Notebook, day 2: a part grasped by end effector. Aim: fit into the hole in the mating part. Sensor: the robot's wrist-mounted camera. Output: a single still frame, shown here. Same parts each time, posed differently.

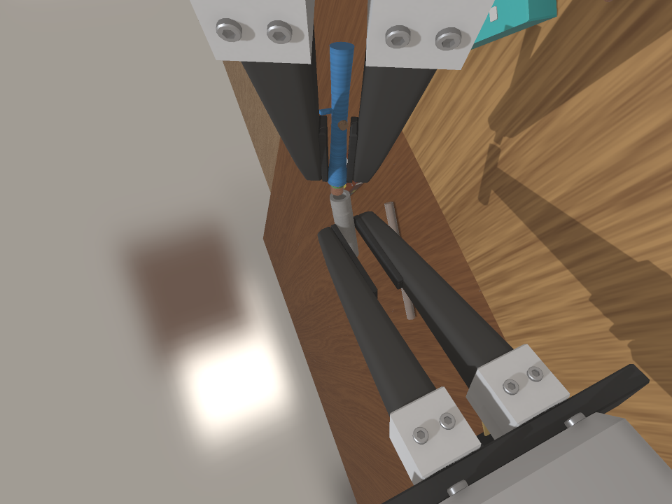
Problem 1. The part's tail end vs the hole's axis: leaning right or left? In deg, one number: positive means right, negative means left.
10
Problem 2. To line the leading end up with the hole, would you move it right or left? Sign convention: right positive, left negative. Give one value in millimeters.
1

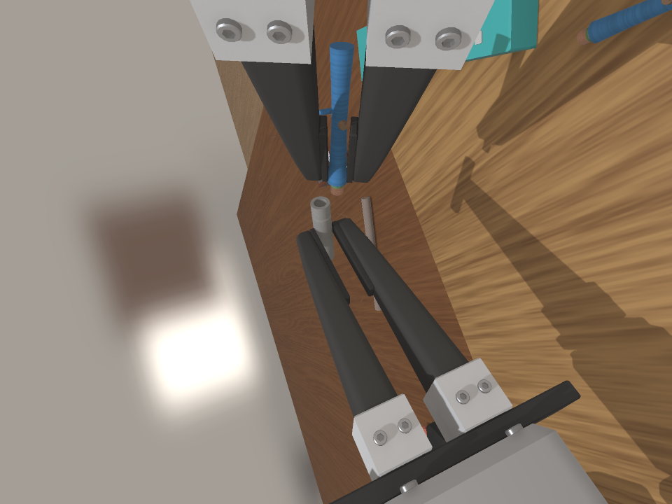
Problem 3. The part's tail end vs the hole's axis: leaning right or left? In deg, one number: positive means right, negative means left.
5
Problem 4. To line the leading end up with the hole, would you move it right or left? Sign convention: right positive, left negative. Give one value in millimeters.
-7
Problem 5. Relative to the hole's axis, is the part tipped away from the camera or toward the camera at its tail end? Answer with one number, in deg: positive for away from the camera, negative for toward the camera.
3

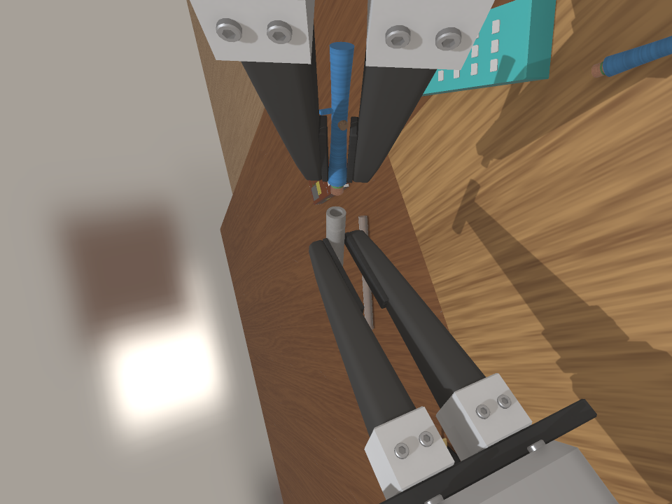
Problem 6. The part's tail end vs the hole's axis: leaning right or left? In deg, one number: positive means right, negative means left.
0
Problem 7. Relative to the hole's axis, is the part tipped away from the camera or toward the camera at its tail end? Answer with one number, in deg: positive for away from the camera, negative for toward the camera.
0

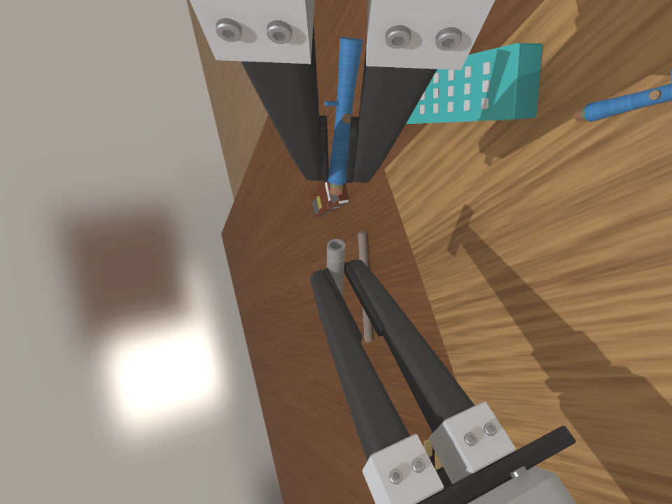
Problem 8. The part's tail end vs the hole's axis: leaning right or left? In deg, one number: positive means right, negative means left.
4
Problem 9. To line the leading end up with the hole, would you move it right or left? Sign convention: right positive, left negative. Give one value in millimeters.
1
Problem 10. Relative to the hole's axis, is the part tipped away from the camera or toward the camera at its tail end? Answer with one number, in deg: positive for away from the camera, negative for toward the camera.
11

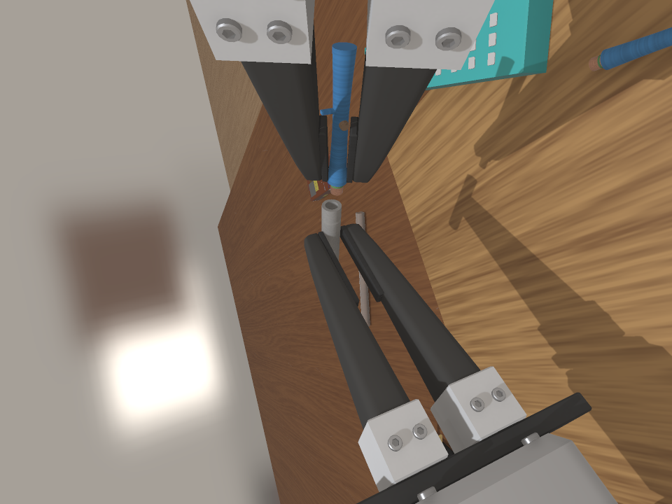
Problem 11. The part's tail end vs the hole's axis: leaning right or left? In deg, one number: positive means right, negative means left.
1
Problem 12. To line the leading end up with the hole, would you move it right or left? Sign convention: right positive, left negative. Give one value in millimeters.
-2
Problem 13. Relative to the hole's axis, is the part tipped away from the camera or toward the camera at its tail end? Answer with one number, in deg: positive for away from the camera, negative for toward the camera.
0

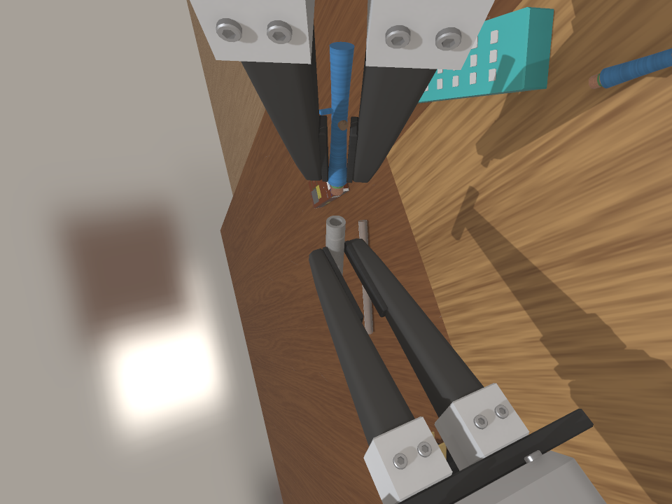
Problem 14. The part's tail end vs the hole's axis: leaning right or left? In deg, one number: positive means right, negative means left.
0
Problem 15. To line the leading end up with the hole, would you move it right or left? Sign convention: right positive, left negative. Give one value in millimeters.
0
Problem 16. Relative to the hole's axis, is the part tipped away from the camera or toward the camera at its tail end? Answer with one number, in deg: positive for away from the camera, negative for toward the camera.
0

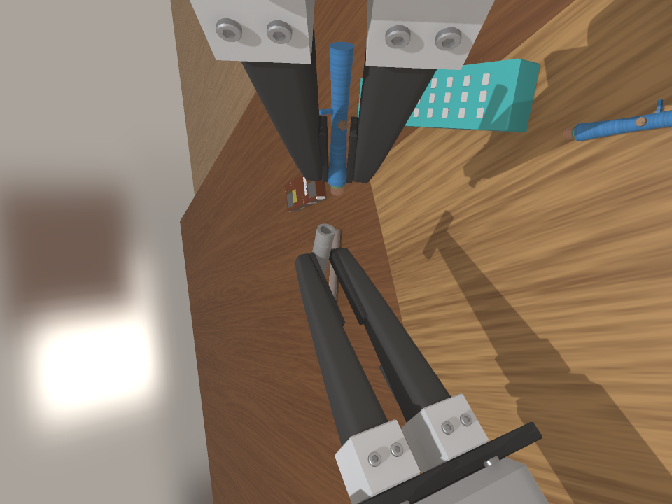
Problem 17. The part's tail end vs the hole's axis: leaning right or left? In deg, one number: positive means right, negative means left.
-9
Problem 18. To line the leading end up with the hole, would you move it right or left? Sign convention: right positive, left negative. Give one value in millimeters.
-1
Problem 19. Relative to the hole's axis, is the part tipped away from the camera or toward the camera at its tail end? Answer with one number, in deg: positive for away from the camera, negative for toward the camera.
-2

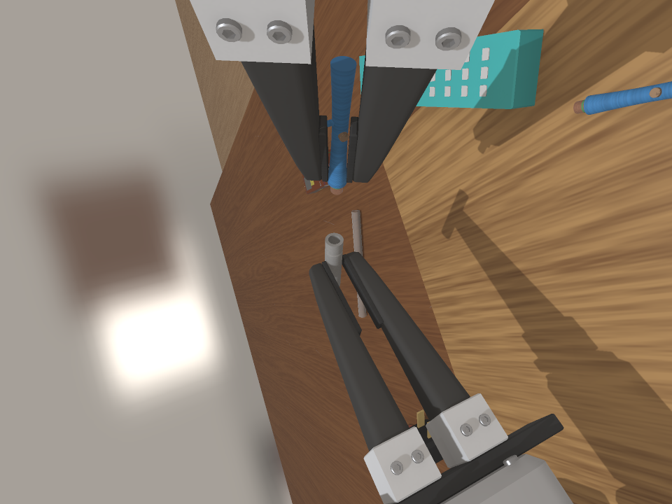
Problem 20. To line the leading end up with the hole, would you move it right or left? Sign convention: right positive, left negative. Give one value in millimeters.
0
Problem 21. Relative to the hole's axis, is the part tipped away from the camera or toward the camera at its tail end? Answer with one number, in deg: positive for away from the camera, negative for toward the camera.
-7
